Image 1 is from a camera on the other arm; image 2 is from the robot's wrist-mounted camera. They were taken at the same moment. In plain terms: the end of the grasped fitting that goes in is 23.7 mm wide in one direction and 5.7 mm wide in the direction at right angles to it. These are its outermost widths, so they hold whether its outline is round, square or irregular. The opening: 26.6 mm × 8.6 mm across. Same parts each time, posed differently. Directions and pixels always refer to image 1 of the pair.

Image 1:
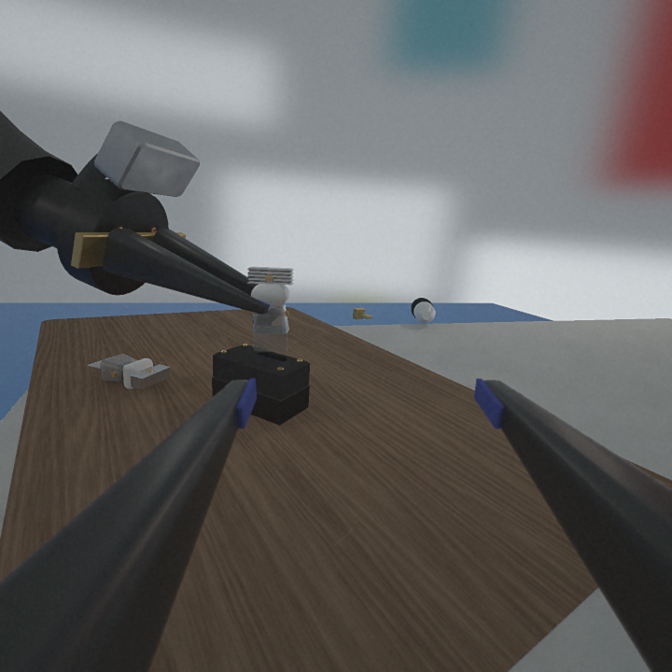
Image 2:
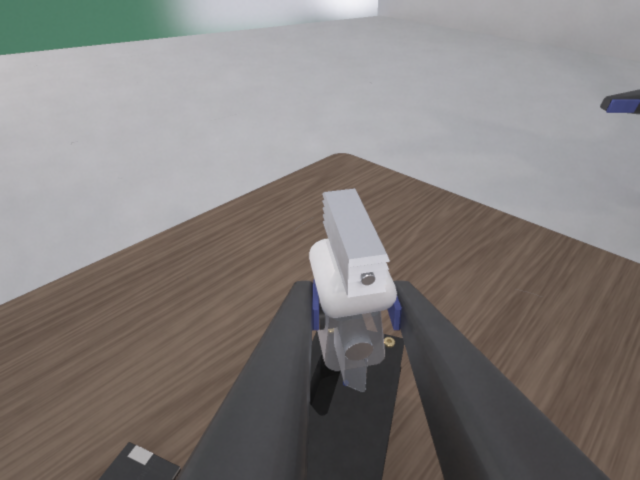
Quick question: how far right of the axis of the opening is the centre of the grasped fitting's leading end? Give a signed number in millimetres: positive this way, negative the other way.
-1.5
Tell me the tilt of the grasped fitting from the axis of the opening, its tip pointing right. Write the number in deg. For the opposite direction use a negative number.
1.9
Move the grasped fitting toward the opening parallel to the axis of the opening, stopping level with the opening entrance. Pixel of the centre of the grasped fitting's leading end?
(270, 359)
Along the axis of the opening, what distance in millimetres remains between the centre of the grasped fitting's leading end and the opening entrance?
6.6 mm

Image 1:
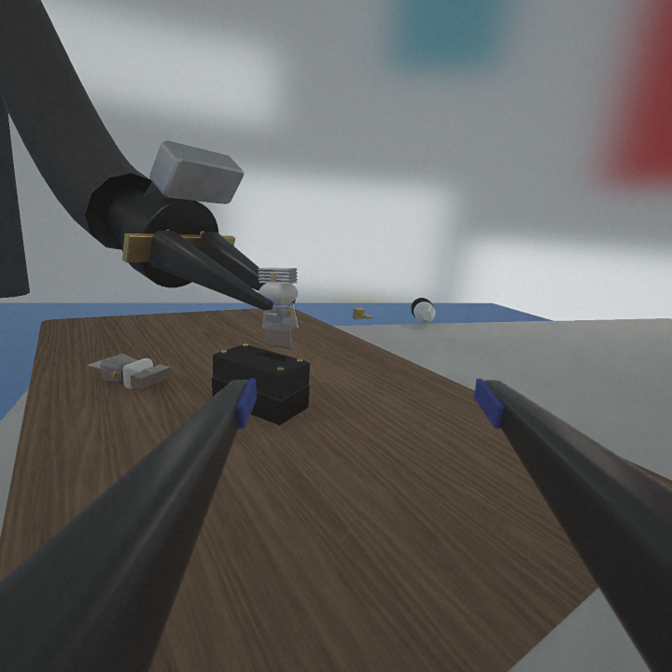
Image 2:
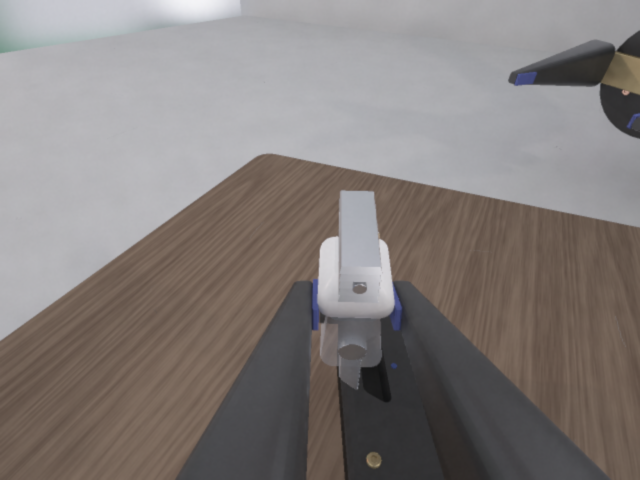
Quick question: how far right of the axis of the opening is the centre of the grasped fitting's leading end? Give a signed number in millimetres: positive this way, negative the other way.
5.6
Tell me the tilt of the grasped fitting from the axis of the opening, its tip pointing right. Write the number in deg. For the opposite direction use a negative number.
4.8
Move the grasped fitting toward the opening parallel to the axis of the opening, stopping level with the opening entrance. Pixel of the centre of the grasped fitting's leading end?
(280, 353)
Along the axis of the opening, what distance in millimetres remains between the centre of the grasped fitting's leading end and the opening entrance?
5.2 mm

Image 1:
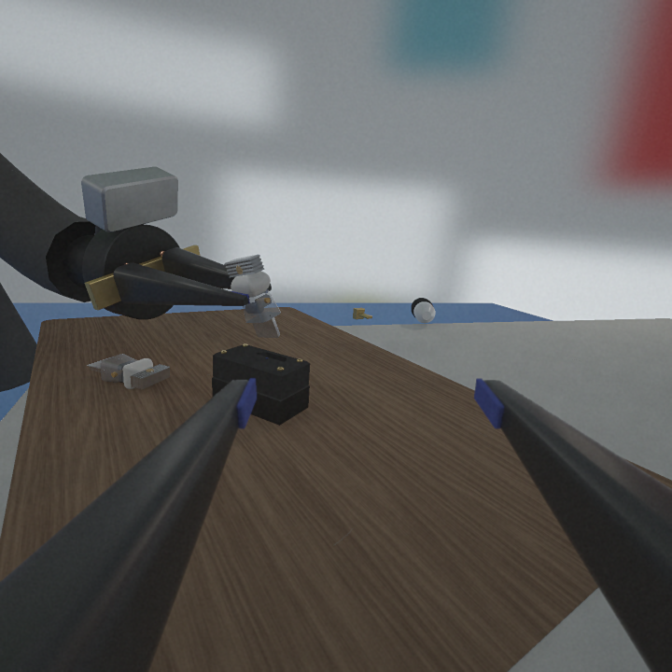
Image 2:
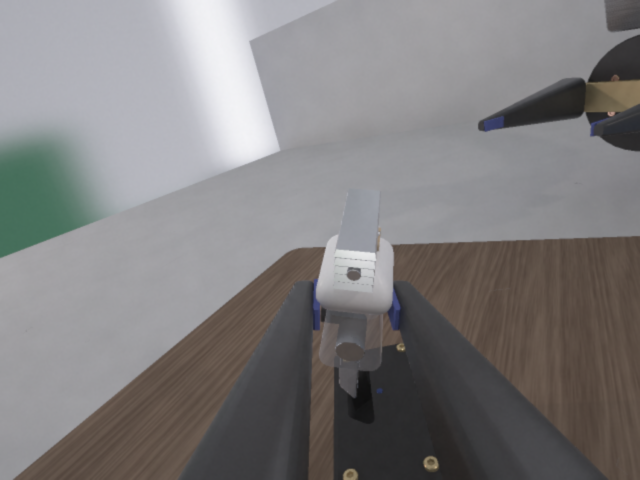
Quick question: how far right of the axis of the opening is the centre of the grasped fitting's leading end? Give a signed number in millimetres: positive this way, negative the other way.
-2.3
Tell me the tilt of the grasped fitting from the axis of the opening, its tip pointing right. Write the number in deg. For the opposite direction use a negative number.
21.3
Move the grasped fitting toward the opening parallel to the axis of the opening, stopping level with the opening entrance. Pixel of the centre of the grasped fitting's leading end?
(269, 355)
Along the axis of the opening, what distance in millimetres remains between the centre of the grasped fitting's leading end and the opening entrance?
14.8 mm

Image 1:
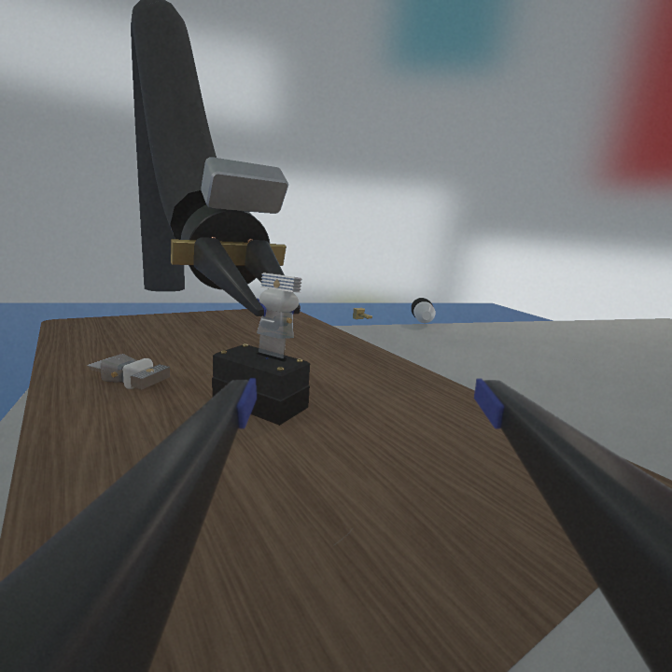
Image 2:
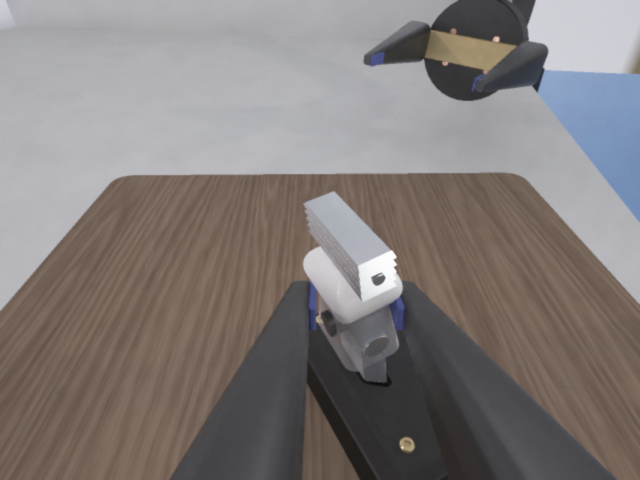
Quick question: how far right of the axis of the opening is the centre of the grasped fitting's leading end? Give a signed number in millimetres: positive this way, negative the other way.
-0.1
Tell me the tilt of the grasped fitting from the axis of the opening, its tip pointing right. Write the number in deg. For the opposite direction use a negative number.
-4.4
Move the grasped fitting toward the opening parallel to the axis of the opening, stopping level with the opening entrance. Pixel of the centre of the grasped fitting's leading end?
(272, 356)
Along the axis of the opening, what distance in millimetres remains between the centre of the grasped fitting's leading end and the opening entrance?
0.8 mm

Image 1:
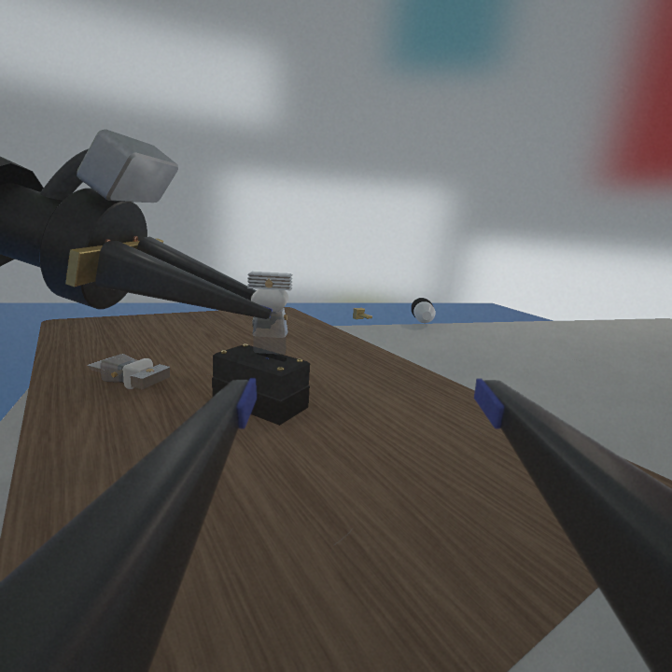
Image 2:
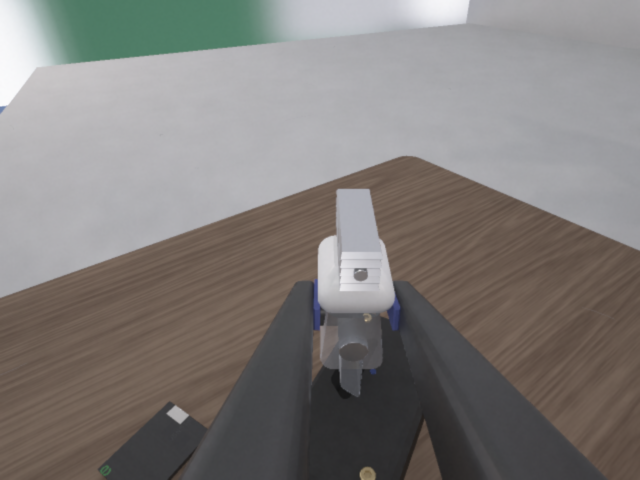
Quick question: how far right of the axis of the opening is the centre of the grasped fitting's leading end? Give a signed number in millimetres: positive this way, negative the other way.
-2.0
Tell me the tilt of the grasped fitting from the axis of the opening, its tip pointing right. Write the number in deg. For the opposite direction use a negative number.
1.7
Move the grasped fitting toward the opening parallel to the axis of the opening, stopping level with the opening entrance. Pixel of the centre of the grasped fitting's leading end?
(270, 355)
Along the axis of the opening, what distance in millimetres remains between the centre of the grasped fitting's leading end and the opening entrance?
2.1 mm
